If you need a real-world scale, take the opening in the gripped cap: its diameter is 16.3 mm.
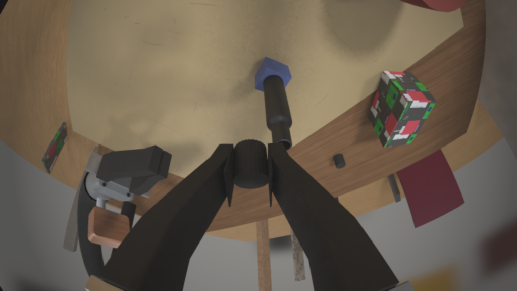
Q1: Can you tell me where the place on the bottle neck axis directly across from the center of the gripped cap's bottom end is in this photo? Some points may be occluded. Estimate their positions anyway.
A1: x=284, y=158

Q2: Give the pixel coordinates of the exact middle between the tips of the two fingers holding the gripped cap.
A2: x=251, y=159

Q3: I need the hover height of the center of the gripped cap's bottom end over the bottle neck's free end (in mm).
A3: 10.8 mm

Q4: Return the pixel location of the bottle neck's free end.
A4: x=282, y=146

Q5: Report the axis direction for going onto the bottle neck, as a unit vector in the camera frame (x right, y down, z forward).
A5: [-0.04, -0.80, 0.59]

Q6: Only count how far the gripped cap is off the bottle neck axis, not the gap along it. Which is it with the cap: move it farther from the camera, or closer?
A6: Move it farther from the camera, 12.9 mm.

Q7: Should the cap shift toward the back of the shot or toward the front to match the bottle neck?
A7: Toward the back

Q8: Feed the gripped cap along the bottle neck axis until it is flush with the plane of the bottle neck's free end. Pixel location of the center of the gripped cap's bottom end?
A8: x=250, y=136

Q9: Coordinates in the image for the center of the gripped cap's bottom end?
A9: x=250, y=149

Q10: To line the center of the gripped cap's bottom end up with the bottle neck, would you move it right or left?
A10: right

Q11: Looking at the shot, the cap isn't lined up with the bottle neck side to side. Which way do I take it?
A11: Right
